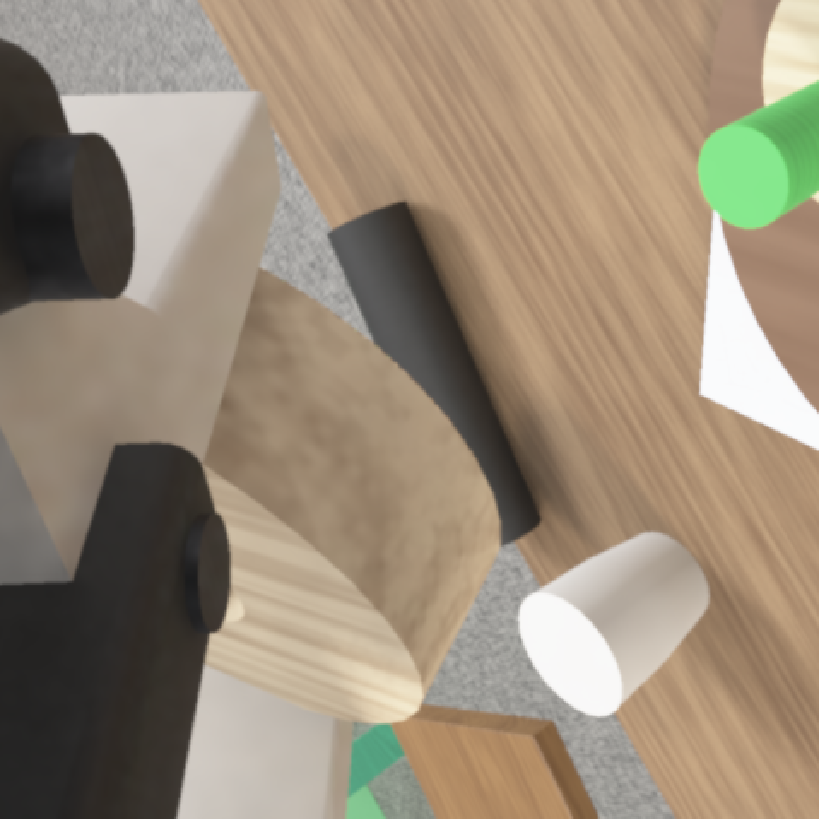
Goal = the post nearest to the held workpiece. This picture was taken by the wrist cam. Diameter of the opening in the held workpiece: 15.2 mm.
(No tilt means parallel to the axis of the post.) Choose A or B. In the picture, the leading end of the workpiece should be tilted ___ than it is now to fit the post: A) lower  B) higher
A
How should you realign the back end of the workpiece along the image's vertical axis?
Tilt it up
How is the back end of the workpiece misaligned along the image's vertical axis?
Tilted down
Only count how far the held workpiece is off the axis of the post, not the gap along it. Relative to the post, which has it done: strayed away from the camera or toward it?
away
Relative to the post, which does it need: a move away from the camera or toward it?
toward
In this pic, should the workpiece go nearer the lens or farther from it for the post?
Nearer
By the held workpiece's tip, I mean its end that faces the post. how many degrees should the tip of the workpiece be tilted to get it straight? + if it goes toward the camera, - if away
+7°
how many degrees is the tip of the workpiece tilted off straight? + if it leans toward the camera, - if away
-7°
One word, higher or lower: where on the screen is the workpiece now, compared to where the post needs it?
higher
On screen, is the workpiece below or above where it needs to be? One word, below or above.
above
